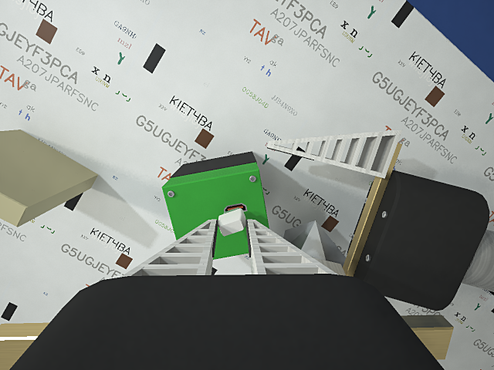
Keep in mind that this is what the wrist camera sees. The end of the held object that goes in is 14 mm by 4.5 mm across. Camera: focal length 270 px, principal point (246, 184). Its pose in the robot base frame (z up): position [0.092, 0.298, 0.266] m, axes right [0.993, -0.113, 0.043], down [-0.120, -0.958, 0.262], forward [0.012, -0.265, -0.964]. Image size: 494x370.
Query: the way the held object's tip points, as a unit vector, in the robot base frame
[0.01, -0.01, -1.00]
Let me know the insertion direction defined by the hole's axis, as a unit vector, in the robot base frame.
[0.00, 0.00, -1.00]
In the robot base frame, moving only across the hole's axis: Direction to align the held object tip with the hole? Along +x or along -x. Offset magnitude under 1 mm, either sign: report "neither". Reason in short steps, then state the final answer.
Move right ≈ 1.9 mm, along [0.99, -0.13, 0.00]
Move to the far side ≈ -0.4 mm, along [-0.13, -0.99, 0.00]
x: 1.9 × 0.99 + -0.4 × -0.13 = 1.9 mm
=> +x
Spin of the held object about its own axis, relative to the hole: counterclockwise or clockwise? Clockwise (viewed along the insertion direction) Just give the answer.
counterclockwise
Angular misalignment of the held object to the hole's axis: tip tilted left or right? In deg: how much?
right, 1°
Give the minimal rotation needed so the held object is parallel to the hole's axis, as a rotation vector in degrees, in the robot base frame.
[1, 0, 0]
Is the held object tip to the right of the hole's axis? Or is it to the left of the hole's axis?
left
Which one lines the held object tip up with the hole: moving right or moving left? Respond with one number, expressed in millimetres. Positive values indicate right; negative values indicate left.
+1.9
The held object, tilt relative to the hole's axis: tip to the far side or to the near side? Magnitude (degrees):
0°
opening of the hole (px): (235, 208)
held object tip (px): (232, 212)
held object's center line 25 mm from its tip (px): (231, 227)
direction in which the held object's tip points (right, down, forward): [-0.03, -0.25, 0.97]
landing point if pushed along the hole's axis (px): (232, 209)
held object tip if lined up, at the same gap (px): (235, 211)
